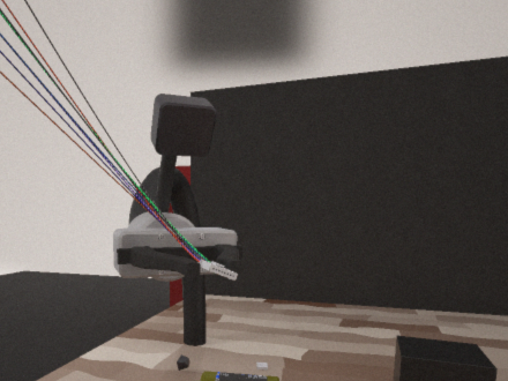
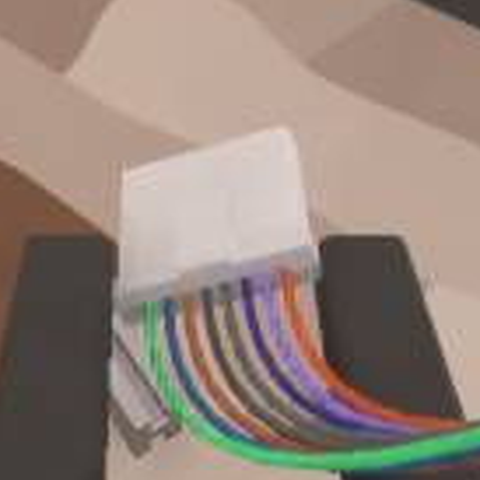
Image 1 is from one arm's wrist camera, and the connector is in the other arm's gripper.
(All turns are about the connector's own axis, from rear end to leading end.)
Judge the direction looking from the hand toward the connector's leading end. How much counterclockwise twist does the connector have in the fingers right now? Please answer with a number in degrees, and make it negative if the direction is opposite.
+22
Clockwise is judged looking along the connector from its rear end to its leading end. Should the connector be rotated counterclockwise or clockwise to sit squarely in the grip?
Clockwise
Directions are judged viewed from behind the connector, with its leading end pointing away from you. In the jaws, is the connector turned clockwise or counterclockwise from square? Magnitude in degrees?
22° counterclockwise
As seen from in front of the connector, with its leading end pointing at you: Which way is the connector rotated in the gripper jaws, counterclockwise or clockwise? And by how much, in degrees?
22° clockwise
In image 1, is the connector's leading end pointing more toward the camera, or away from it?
Toward
